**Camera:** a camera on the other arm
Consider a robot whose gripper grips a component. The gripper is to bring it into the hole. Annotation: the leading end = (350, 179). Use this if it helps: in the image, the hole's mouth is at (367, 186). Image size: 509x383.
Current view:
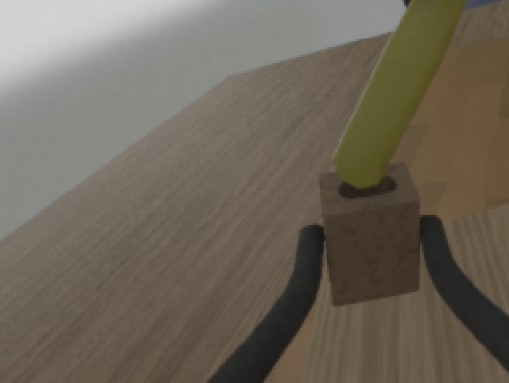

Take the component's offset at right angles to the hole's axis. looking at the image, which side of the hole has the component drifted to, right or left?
left

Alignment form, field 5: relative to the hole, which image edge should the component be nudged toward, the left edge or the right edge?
Right edge

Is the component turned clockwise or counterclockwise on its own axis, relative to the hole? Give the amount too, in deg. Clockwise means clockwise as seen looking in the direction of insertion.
31 degrees clockwise

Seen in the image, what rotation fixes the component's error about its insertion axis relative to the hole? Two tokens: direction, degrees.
anticlockwise 31

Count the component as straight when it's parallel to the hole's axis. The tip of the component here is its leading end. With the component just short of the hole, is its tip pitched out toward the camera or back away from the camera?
Out toward the camera

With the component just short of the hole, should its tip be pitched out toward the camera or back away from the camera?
Back away from the camera

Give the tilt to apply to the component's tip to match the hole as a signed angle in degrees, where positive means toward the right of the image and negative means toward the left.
+27°

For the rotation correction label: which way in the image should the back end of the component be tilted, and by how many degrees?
Left, 27°

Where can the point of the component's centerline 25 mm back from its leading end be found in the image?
(385, 110)

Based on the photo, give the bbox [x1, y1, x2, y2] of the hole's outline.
[337, 175, 396, 199]

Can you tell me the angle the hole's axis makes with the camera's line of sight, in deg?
51

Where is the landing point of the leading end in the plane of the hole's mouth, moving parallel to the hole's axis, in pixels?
(351, 186)
